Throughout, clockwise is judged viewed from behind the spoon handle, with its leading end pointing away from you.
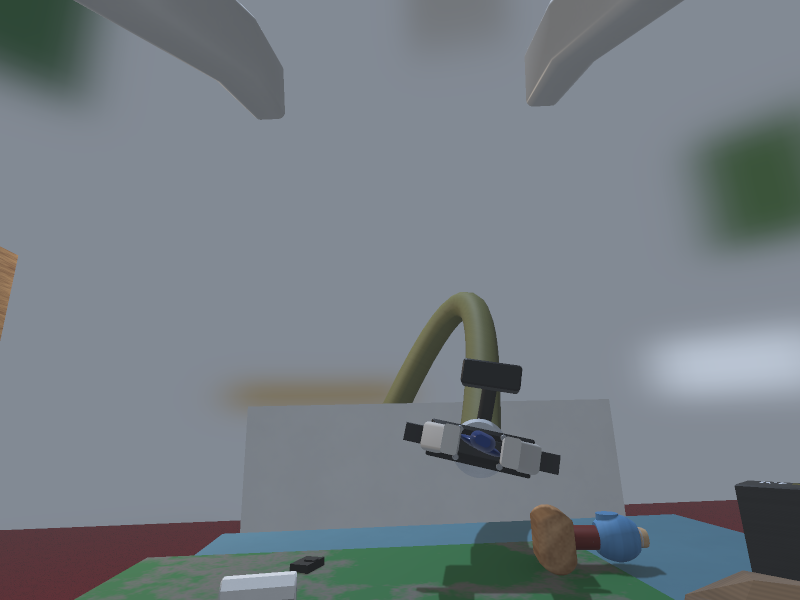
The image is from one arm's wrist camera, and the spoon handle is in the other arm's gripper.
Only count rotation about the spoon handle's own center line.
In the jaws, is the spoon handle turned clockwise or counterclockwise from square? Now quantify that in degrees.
counterclockwise, 14°
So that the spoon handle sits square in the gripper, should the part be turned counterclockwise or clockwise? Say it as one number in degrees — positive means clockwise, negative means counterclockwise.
+14
